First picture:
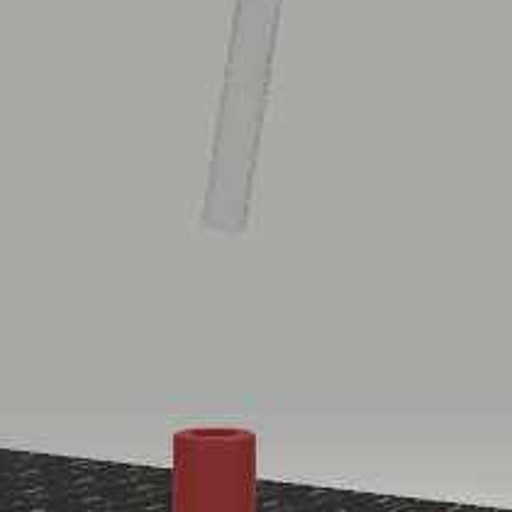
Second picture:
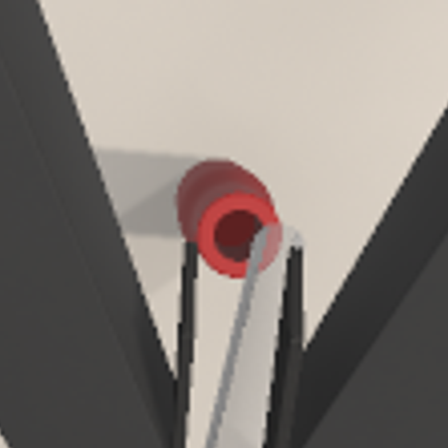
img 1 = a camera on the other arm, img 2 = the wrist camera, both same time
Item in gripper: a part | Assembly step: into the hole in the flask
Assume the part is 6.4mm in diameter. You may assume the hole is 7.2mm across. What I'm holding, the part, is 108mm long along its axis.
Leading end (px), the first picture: (223, 225)
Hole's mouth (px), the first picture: (214, 433)
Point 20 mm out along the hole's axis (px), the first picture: (213, 294)
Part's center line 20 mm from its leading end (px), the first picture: (244, 92)
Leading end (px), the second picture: (278, 247)
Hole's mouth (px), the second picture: (239, 235)
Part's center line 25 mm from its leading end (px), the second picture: (264, 321)
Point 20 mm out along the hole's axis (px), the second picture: (245, 245)
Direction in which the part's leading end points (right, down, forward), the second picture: [0.19, -0.44, 0.88]
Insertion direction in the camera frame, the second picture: [0.08, -0.20, 0.98]
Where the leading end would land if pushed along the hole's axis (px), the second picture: (265, 232)
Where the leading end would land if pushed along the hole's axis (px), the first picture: (224, 429)
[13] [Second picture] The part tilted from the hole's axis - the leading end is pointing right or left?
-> Right
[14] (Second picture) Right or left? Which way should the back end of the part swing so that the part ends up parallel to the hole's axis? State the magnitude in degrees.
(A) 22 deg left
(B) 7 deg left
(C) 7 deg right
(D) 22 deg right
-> C
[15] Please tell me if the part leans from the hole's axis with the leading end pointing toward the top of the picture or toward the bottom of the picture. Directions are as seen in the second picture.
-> Up
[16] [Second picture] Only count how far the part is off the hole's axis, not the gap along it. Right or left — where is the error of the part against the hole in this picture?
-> Right
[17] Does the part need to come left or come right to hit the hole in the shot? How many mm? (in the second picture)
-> Left, 3.6 mm
